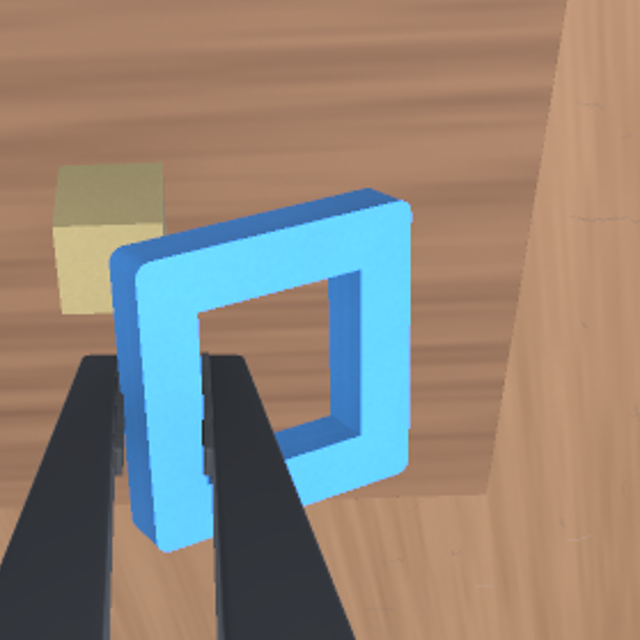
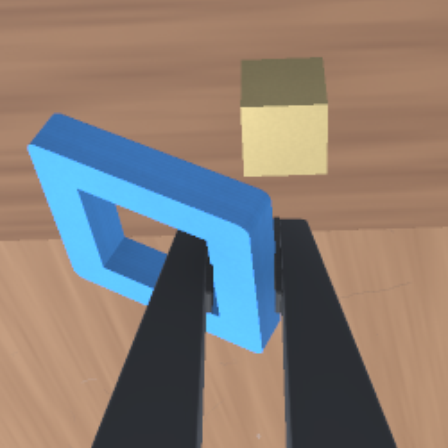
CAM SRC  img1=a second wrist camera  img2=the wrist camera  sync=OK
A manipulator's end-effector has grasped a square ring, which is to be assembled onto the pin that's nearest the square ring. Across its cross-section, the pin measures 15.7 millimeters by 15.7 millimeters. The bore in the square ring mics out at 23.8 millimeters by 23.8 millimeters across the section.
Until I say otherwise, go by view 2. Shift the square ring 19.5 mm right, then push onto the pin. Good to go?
No. Swing the square ring's rear end 27.3 degrees right and 18.1 degrees to the near side, pivoting on its leading end. Twist it 2.3 degrees counterclockwise, as seen from its rear end. Then make that move, and guide it straight on.
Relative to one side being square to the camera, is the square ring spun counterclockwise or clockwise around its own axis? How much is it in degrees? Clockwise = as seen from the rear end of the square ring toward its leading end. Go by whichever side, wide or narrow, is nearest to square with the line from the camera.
24.7 degrees counterclockwise
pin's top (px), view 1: (111,270)
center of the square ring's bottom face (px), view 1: (254,358)
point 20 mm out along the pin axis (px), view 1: (106,358)
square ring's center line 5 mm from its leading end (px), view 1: (274,371)
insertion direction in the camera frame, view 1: [0.00, -0.65, 0.76]
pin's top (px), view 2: (284,141)
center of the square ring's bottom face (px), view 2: (172,221)
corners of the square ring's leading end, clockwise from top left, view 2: (50,108), (271,192), (281,322), (96,245)
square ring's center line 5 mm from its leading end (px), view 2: (158,244)
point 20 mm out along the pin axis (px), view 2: (288,209)
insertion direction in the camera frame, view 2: [0.00, -0.65, 0.76]
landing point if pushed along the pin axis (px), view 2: (178,147)
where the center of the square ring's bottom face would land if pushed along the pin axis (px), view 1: (246,262)
